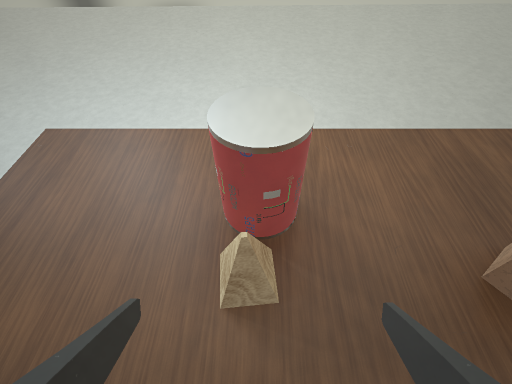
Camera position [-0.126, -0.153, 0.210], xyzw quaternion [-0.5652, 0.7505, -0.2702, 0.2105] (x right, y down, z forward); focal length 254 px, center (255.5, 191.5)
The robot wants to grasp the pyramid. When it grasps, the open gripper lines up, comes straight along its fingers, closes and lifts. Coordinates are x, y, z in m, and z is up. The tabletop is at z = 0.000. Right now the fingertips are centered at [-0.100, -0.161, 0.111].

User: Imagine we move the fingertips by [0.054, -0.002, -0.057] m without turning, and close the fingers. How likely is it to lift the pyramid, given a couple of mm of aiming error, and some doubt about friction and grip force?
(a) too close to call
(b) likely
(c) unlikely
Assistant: a

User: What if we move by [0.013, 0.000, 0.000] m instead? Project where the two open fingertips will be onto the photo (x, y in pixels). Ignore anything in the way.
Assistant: [140, 273] and [362, 276]

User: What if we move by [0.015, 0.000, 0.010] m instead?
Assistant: [131, 257] and [368, 260]

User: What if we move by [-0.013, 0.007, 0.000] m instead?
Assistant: [116, 353] and [385, 359]

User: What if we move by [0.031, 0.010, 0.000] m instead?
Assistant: [117, 241] and [319, 244]
